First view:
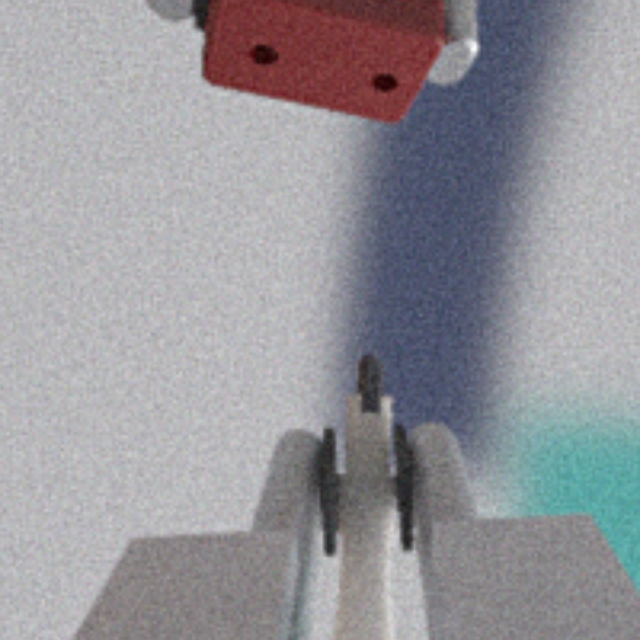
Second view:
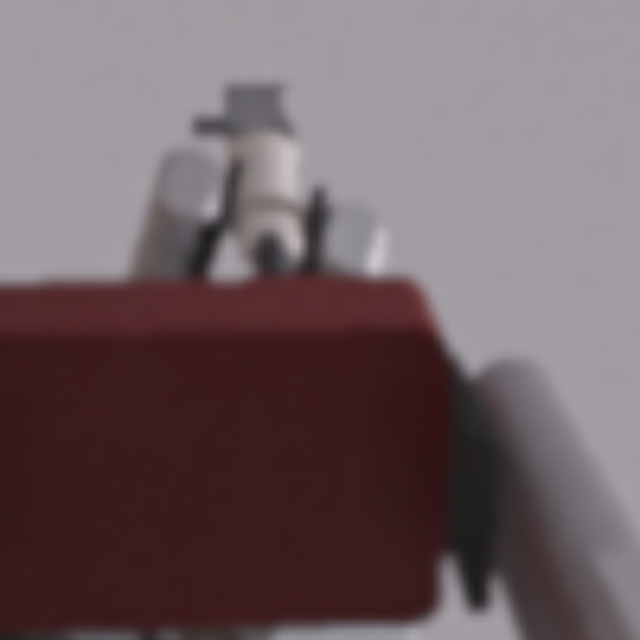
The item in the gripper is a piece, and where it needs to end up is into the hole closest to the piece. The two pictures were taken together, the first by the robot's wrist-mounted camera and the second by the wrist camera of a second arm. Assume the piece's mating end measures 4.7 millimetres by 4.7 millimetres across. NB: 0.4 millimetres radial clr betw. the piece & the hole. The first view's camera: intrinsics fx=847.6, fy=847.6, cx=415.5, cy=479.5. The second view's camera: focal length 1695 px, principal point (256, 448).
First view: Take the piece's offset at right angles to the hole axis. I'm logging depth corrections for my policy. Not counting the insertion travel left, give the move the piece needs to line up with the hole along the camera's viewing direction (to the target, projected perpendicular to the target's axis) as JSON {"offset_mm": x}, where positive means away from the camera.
{"offset_mm": 5}
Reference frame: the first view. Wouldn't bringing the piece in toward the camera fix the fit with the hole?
No
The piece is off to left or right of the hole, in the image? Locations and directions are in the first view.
Left
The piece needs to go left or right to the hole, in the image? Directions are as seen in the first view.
Right
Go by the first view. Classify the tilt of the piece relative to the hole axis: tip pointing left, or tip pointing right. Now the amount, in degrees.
right, 2.0°
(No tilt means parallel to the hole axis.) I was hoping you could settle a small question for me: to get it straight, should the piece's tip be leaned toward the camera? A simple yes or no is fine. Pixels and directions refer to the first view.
No
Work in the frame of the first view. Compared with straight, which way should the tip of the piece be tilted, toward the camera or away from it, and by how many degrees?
Away from the camera, 5.5°
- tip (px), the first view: (369, 356)
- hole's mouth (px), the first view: (384, 82)
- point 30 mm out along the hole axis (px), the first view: (387, 225)
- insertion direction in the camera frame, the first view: [-0.02, -0.98, 0.20]
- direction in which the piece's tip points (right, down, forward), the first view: [0.01, -0.99, 0.11]
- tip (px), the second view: (272, 276)
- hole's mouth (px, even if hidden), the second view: (344, 405)
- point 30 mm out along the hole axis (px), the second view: (324, 313)
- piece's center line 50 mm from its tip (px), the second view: (260, 158)
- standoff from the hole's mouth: 57 mm
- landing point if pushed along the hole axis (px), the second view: (292, 438)
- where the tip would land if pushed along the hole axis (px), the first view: (365, 66)
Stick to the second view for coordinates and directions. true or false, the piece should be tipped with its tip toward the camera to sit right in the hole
true
